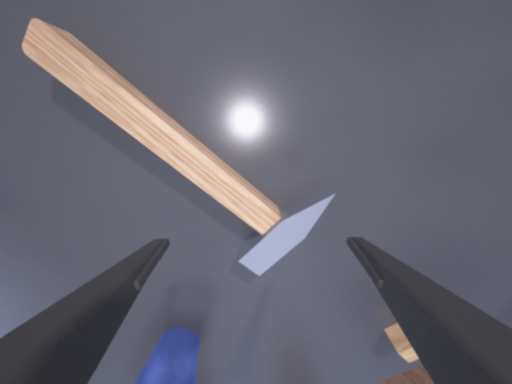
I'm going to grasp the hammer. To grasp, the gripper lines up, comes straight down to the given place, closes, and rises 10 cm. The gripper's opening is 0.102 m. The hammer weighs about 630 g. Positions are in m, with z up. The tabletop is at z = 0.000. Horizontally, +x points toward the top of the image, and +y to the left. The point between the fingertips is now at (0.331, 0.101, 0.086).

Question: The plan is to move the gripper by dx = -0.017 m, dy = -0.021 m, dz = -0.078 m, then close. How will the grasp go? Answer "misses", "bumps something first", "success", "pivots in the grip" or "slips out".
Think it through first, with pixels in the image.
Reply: Open fingertips: (226, 206) and (329, 205)
Their height above the table: 0.008 m
Way in: clear.
The fingers overlap it by 0.021 m from their tips.
They meet a corner or a slope.
That's too steep for friction to hold.
Answer: slips out
